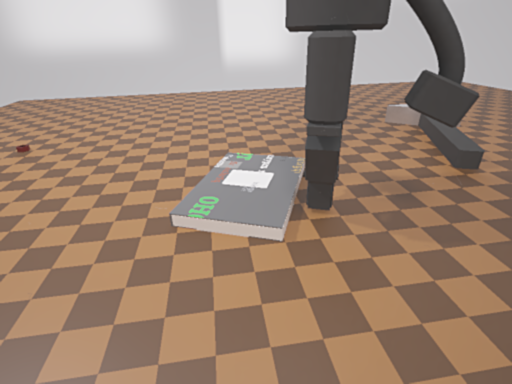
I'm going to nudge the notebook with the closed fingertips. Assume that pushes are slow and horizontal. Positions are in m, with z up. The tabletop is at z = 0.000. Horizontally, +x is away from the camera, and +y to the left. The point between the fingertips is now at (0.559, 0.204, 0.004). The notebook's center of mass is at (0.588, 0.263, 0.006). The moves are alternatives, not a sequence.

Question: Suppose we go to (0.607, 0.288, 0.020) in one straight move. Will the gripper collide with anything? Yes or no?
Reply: Yes

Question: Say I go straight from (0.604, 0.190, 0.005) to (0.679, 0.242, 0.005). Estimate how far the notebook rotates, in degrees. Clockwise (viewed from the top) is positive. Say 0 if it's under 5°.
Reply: -28

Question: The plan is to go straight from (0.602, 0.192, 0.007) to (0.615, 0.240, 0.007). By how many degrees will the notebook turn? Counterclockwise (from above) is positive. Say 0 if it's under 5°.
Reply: 19
